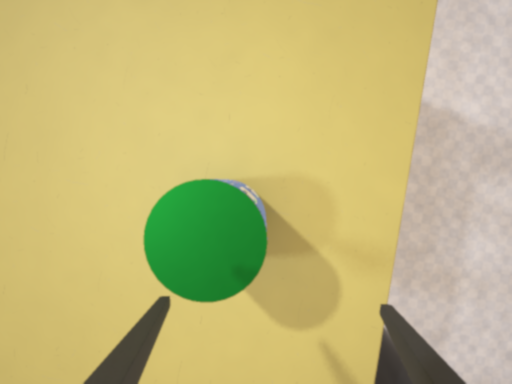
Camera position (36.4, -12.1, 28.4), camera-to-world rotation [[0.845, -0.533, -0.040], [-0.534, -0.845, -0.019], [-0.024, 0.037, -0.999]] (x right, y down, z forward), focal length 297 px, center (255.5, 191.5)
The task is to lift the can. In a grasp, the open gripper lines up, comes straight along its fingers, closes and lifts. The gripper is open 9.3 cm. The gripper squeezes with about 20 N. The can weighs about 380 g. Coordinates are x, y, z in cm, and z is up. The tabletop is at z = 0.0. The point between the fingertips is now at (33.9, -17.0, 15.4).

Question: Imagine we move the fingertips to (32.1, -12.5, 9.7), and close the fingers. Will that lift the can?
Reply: Yes

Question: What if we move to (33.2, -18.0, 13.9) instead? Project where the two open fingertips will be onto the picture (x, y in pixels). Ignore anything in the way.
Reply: (179, 312) and (365, 319)

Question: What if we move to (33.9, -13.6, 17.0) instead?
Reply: (110, 243) and (349, 251)

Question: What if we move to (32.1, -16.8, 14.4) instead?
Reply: (143, 308) and (336, 315)

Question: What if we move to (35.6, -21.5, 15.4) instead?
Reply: (256, 364) and (467, 373)
